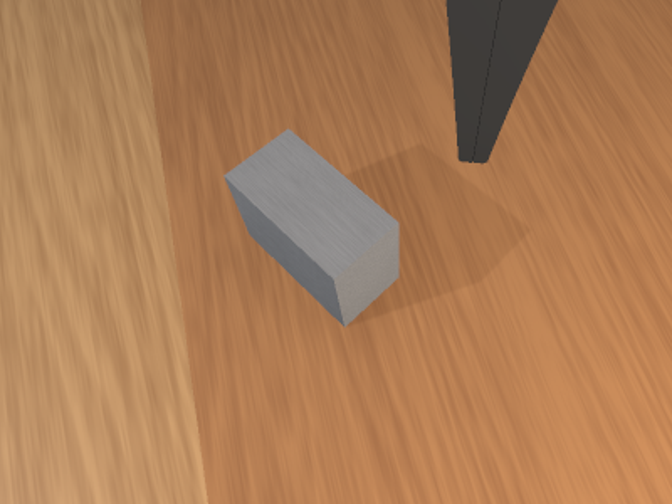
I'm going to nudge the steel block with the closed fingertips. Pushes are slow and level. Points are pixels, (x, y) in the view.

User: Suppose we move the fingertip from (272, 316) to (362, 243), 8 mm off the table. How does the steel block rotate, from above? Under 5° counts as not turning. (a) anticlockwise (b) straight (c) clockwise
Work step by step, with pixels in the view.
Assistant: In the view, it goes mostly right.
The center of mass is at (317, 229). Projected to the push's height, it's at (321, 248).
The push's line passes below the center of mass.
Pushing right, below the center of mass, turns it counterclockwise.
Answer: a
